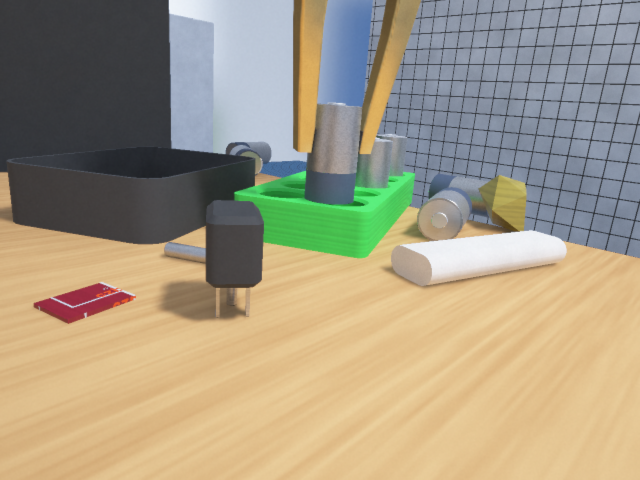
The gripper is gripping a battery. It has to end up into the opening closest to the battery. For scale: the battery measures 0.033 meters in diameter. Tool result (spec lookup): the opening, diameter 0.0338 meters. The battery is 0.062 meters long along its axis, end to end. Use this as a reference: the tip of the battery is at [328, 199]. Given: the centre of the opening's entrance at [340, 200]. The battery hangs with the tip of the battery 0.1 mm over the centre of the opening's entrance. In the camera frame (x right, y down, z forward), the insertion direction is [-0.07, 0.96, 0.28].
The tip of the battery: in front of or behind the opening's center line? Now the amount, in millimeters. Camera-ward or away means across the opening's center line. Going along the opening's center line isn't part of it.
Hard to tell from this view: somewhere between 7.0 mm in front and 8.0 mm behind. A closer look or another angle would help.
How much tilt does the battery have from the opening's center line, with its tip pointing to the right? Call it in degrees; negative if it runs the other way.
0
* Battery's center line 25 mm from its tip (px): [331, 162]
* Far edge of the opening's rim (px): [340, 195]
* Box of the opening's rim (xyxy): [315, 195, 365, 206]
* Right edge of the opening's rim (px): [365, 202]
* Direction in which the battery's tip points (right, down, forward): [-0.07, 0.96, 0.28]
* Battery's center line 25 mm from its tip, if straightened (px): [331, 162]
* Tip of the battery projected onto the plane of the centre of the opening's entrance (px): [328, 199]
